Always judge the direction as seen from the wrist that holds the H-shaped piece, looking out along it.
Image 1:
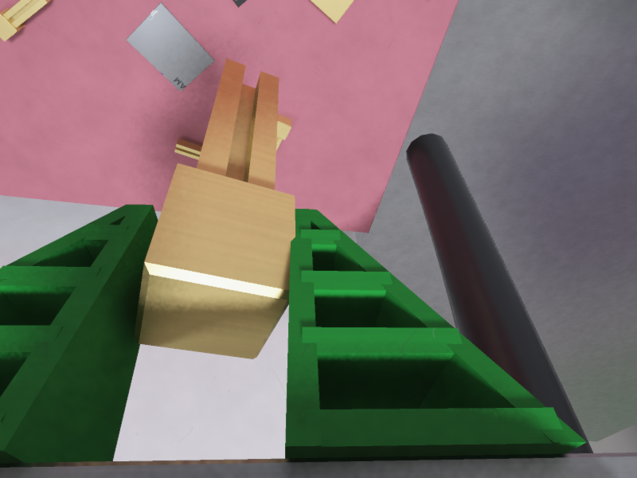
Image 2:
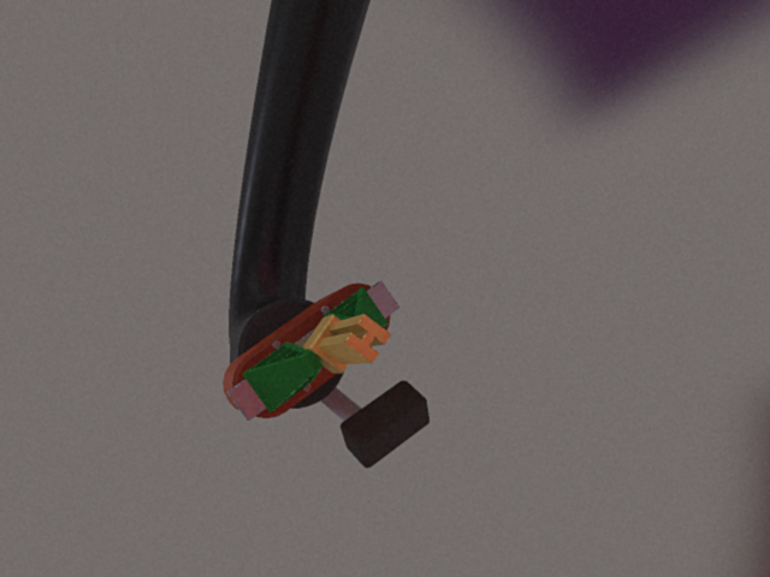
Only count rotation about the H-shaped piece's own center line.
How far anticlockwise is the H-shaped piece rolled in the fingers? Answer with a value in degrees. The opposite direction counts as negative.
-18.7
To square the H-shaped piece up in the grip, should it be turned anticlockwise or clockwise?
Anticlockwise
